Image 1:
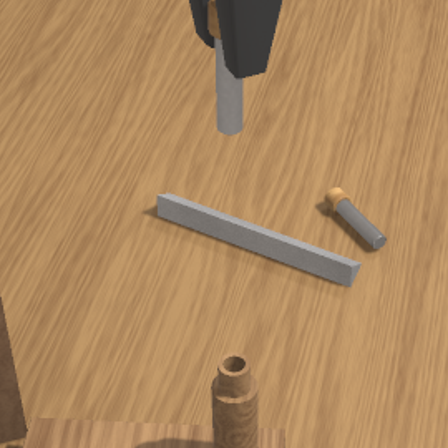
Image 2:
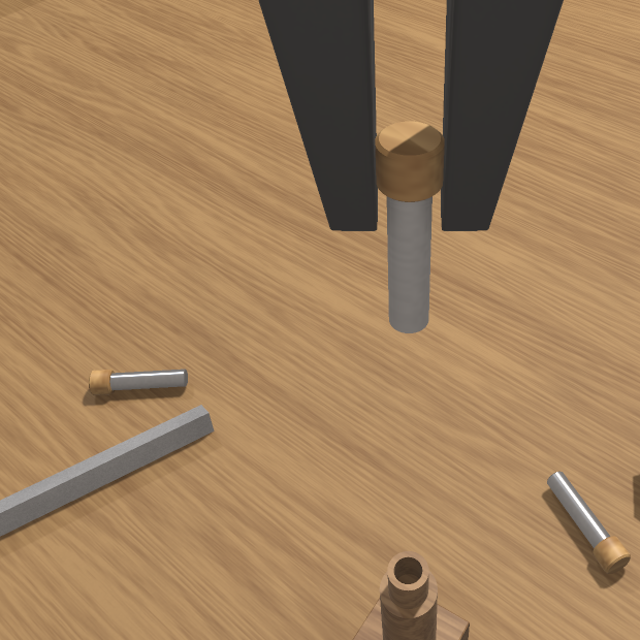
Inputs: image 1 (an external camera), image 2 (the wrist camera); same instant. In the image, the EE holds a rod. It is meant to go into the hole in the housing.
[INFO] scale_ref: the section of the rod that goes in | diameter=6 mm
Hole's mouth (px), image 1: (234, 364)
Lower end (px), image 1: (229, 128)
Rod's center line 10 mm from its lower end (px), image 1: (229, 91)
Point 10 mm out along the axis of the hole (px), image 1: (233, 337)
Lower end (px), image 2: (408, 320)
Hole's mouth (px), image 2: (408, 570)
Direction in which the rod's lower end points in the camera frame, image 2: [0.00, 0.74, 0.67]
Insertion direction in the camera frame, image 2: [0.01, 0.74, 0.68]
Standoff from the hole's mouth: 77.6 mm
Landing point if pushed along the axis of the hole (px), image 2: (412, 570)
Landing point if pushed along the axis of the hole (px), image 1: (235, 366)
